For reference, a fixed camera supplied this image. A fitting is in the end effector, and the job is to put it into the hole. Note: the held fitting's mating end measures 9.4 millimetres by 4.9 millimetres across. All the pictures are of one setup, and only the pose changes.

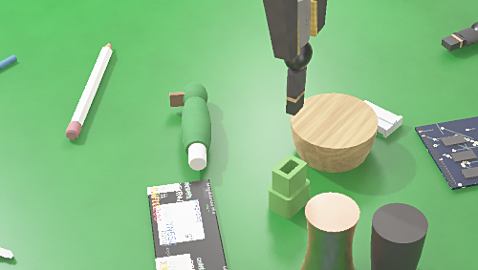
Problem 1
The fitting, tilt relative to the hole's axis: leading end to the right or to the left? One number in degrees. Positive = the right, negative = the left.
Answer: -2
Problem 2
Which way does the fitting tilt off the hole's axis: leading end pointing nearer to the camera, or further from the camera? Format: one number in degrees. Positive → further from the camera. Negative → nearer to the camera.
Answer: -2

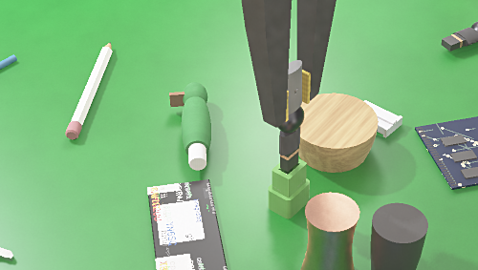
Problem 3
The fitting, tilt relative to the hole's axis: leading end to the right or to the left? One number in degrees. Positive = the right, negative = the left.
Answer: 0
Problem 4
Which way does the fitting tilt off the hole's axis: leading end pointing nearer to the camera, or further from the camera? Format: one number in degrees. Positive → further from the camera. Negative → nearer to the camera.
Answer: 0

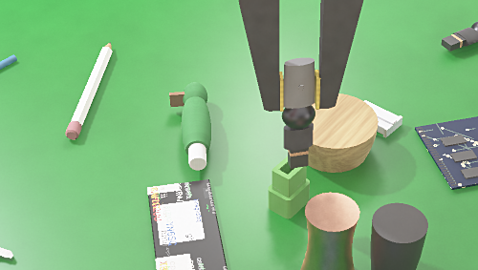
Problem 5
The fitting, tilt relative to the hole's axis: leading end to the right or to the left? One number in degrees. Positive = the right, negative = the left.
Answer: 1
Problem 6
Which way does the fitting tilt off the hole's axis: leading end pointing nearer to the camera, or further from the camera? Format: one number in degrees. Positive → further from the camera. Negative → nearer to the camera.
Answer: -2

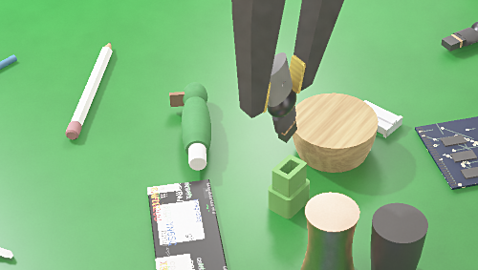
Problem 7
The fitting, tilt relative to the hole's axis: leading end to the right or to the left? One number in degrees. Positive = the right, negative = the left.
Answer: 6
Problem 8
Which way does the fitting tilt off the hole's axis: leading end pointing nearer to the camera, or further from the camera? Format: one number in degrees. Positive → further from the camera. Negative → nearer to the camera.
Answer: 21

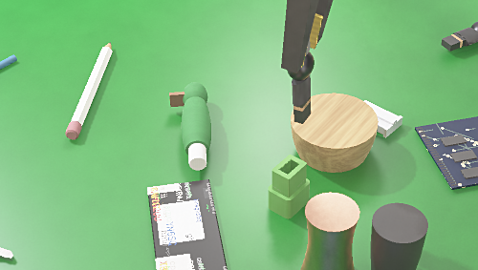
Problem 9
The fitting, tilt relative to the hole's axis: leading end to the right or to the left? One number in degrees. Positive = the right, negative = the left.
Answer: 3
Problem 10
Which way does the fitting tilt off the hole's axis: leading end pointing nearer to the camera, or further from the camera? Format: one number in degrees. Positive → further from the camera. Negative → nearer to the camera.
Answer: -2

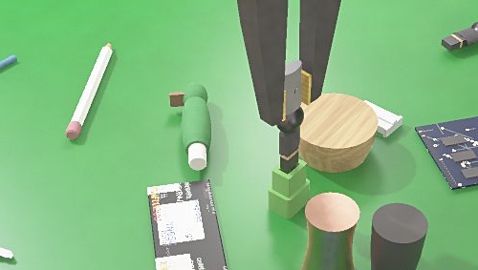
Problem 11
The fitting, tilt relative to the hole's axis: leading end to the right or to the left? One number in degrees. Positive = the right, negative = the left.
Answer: 0
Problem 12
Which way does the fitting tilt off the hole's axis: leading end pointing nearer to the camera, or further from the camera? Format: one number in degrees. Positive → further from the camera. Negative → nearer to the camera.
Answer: 0

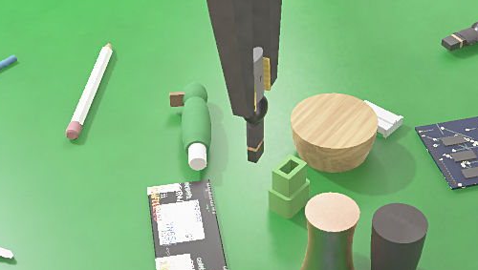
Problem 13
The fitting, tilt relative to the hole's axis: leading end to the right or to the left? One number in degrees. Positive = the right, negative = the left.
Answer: 0
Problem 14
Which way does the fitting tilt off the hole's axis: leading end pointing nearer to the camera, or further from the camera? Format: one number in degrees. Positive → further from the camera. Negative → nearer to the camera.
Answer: 0
